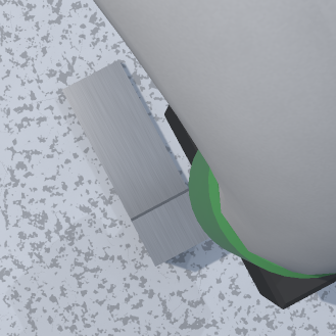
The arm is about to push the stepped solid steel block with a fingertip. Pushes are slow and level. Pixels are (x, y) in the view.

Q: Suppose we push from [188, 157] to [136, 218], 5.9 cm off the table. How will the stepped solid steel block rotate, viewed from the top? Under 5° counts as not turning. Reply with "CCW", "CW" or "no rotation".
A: no rotation
